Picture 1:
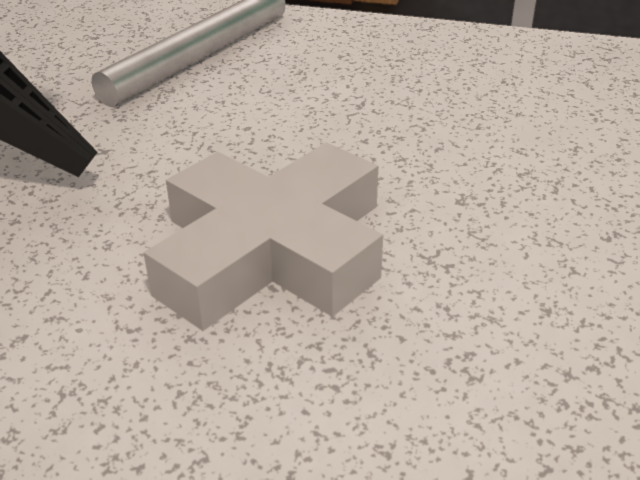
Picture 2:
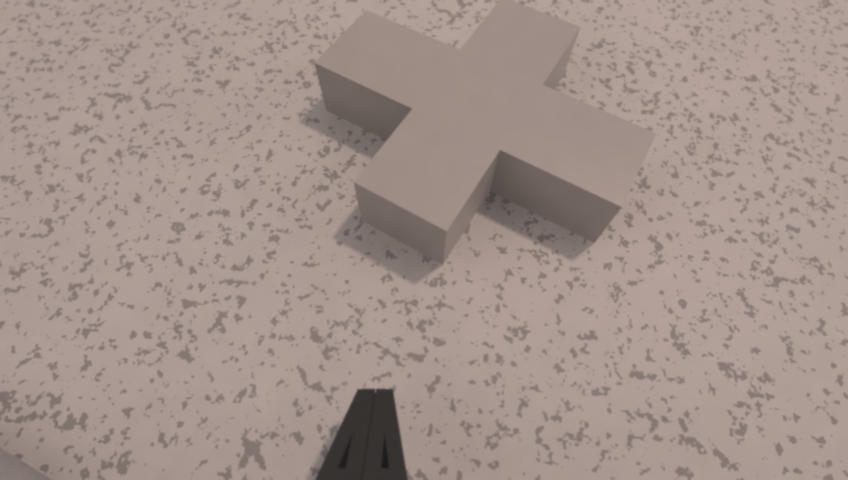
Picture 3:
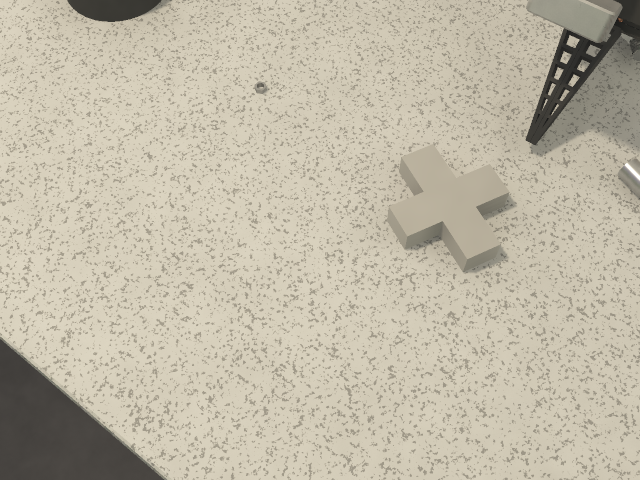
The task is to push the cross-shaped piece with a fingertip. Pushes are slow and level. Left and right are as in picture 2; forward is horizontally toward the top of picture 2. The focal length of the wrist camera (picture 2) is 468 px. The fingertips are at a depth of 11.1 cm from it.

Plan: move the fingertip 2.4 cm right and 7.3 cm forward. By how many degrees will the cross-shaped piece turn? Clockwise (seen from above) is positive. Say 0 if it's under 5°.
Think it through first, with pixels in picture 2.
The push goes from (376, 408) to (463, 160).
In picture 2, it goes mostly up.
The center of mass is at (474, 120). Projected to the push's height, it's at (475, 114).
The push's line passes through the center of mass.
Pushing up, through the center of mass, slides it with almost no turn.
Answer: 0

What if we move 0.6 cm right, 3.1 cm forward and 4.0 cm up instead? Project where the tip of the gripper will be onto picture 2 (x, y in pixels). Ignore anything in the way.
(396, 211)
